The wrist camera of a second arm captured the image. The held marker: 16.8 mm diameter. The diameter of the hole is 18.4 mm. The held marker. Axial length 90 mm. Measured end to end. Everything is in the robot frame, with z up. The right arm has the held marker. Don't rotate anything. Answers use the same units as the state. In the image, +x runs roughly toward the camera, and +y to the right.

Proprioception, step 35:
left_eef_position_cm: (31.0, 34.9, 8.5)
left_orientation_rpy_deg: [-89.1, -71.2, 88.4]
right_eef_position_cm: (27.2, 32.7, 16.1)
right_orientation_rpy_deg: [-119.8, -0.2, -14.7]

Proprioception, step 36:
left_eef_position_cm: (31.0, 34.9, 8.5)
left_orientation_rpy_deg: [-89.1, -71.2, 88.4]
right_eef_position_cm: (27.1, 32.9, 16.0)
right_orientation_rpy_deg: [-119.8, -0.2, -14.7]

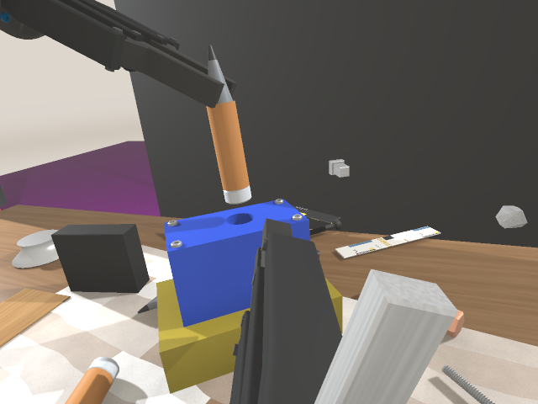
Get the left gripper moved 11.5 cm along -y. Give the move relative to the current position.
(0.0, -11.5, 0.0)
